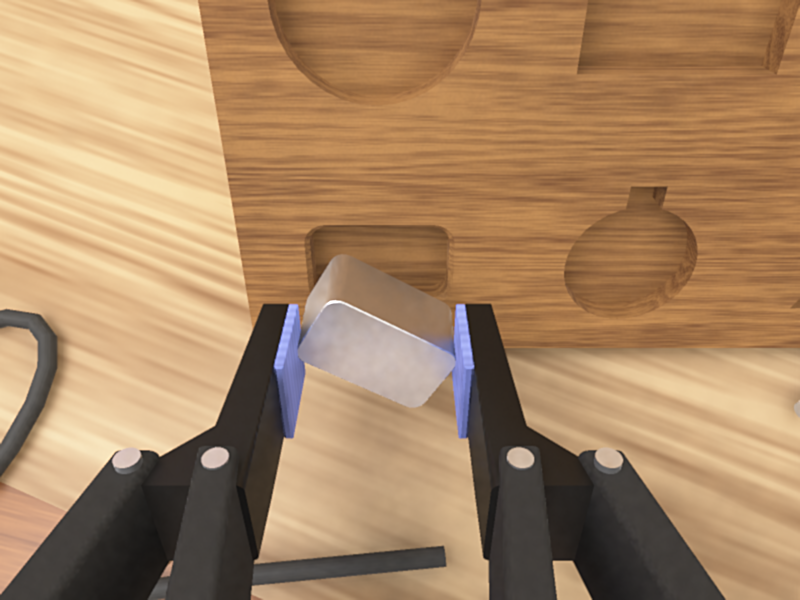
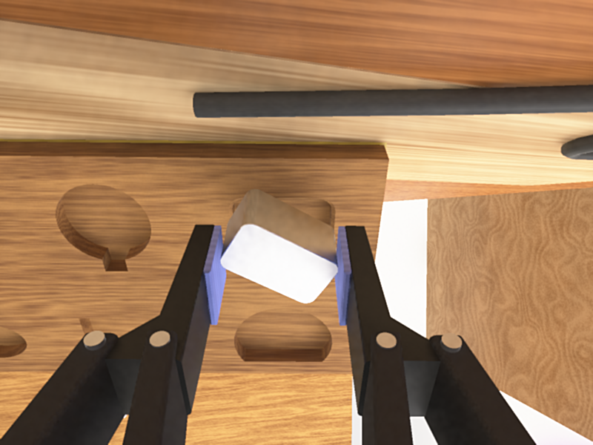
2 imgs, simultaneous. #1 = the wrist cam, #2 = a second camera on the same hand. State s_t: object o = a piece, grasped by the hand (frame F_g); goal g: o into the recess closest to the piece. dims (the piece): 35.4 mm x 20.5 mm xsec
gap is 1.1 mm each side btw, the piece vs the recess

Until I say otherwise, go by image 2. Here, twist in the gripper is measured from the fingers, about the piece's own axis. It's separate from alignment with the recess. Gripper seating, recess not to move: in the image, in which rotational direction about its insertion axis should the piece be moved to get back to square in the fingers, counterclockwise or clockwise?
Counterclockwise
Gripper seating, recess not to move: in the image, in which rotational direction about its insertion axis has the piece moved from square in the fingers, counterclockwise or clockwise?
Clockwise
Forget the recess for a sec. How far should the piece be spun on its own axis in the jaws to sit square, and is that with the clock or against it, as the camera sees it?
31 degrees against the clock
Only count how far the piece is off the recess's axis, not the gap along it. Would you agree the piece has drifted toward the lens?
Yes
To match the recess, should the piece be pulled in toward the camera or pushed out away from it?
Pushed out
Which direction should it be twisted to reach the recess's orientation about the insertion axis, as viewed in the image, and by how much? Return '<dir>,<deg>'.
counterclockwise,31
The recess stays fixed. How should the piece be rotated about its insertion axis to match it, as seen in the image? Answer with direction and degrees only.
counterclockwise 31 degrees
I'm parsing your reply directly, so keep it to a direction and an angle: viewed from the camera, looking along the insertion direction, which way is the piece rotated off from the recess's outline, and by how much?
clockwise 31°
